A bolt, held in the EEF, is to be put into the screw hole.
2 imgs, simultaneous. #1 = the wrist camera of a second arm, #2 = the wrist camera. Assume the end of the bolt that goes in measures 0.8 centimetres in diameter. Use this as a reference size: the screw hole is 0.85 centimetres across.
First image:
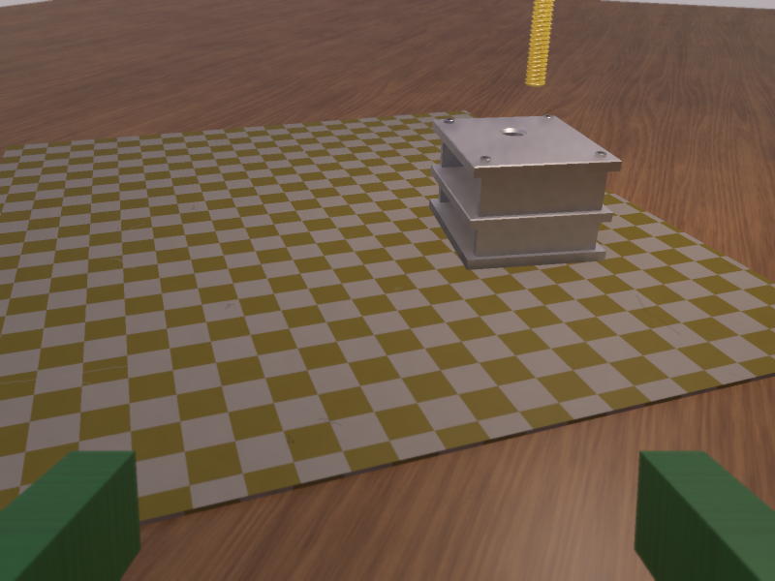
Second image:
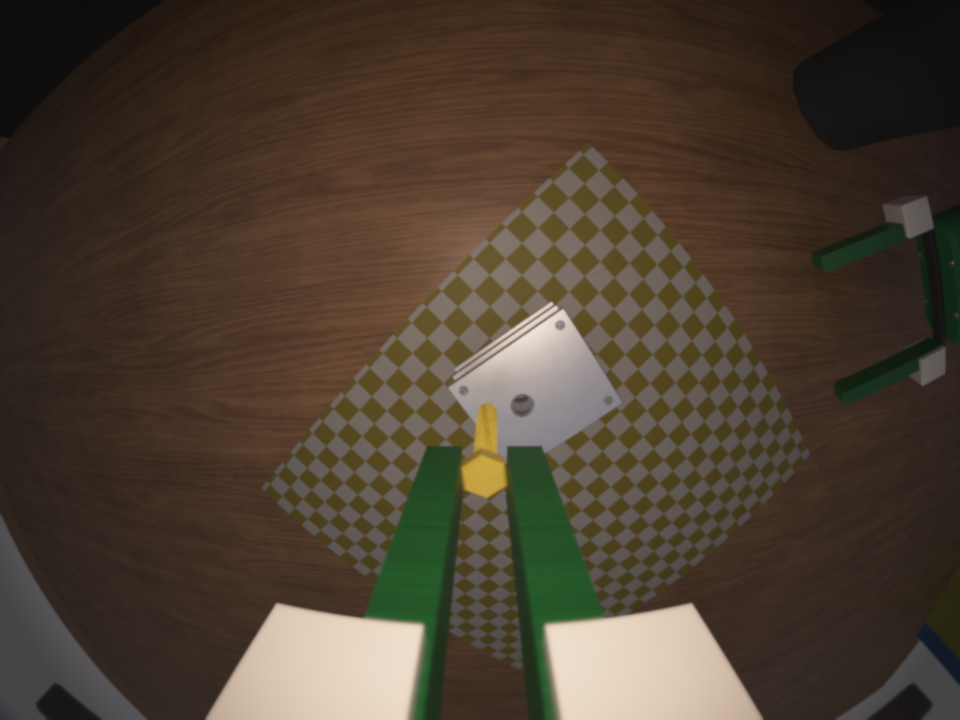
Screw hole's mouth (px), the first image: (513, 132)
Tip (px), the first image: (534, 84)
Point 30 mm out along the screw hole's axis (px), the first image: (520, 51)
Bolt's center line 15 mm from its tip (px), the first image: (539, 44)
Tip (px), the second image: (487, 411)
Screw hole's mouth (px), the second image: (522, 405)
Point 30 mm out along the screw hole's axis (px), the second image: (527, 431)
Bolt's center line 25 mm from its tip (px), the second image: (486, 436)
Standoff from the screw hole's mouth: 16 mm
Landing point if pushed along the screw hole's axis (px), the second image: (487, 399)
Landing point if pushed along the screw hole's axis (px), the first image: (530, 123)
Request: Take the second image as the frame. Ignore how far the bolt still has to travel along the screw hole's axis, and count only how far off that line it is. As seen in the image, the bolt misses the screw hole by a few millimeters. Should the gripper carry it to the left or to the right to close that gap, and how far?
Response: To the right, 15 mm
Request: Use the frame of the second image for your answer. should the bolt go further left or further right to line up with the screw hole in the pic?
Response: further right
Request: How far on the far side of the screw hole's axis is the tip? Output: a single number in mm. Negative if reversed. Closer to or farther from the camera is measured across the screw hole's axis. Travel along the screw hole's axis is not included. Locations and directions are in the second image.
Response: -4
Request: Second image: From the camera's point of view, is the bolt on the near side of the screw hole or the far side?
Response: The near side.
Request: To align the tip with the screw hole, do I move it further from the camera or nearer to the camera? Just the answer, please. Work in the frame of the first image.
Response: Nearer
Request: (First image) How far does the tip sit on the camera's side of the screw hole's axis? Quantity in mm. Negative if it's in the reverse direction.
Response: -14
